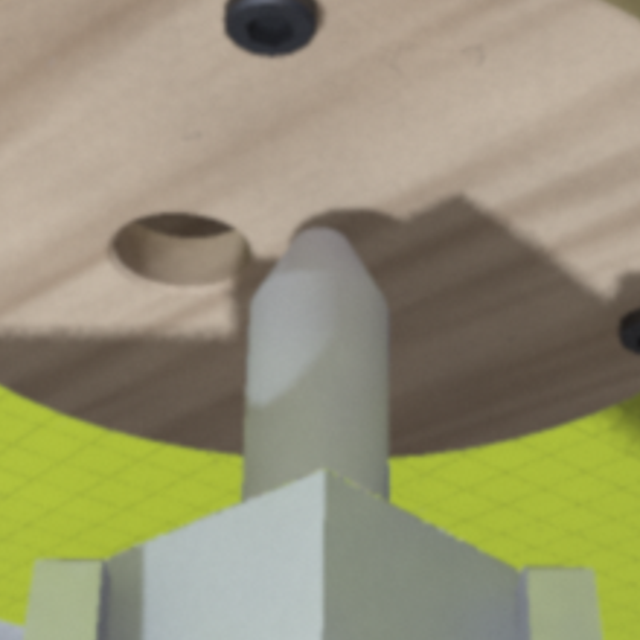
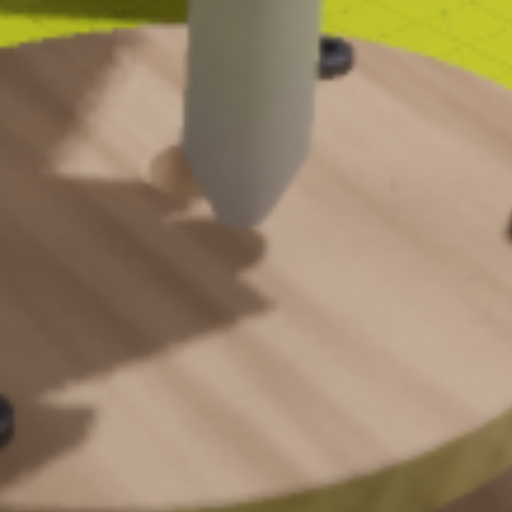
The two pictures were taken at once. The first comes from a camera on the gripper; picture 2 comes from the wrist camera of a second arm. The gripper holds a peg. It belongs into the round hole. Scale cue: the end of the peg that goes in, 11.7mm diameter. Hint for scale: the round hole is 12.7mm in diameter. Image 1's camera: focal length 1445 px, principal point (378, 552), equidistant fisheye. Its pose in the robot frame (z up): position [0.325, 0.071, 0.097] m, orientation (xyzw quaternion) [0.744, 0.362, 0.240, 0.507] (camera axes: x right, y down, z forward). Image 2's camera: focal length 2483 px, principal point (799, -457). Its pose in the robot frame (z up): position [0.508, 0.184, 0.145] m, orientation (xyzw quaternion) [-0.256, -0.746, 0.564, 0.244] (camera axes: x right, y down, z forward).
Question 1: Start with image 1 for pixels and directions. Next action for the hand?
Tilt the peg's rear end 2° away from the camera, pivoting on its leading end. Move the peg 12 mm left and 6 mm away from the camera. Then guide it straight in.
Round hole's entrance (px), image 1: (181, 255)
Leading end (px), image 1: (320, 244)
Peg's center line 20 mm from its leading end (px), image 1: (316, 445)
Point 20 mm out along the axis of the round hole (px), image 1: (165, 452)
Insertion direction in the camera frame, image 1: [0.01, -0.93, 0.37]
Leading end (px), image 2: (242, 213)
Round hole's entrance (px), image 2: (214, 162)
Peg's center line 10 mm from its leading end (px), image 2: (248, 115)
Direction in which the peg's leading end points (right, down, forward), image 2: [-0.12, 0.96, 0.25]
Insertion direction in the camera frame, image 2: [-0.08, 0.97, 0.25]
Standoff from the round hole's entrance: 2 mm
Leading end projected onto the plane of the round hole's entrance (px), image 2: (241, 233)
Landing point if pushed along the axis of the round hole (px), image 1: (321, 225)
